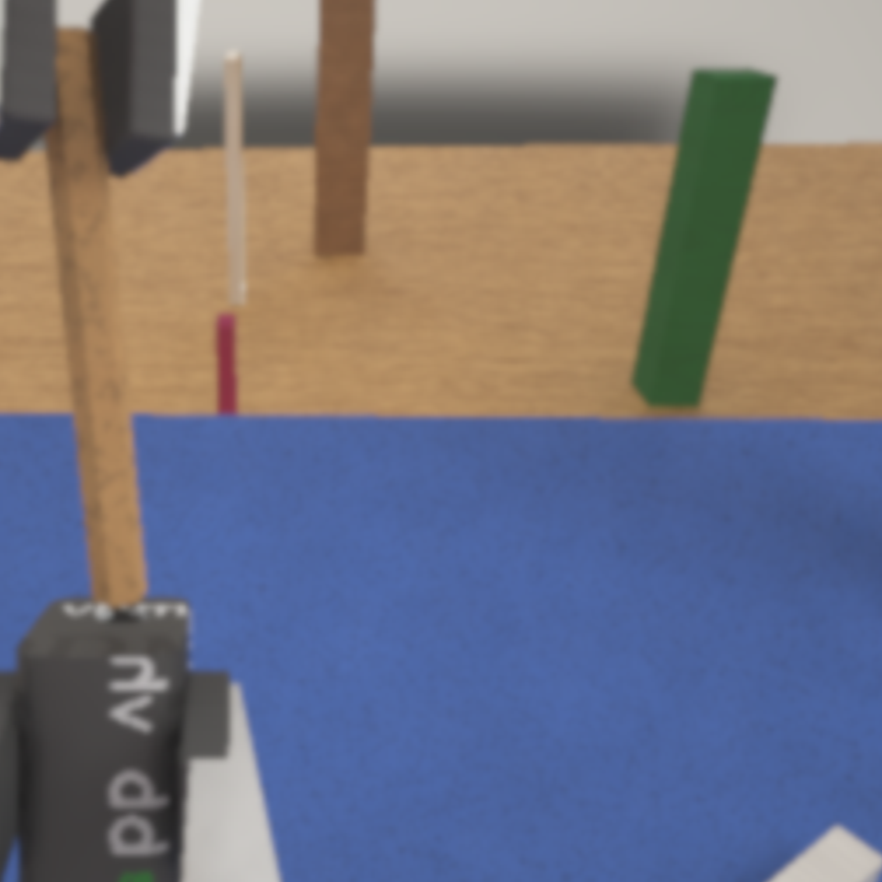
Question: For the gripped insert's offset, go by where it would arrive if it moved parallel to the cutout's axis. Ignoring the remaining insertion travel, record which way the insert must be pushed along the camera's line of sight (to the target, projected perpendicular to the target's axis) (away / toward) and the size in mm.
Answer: Away, 6.4 mm
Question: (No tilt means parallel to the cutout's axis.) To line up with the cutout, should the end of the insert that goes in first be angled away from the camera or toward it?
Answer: toward
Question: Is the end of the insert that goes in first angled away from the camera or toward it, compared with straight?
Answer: away
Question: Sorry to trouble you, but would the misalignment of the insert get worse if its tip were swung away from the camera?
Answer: Yes
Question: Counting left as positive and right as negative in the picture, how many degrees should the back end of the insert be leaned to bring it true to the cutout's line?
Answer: -5°
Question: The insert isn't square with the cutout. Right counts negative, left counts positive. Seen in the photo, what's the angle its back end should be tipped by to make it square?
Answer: -5°
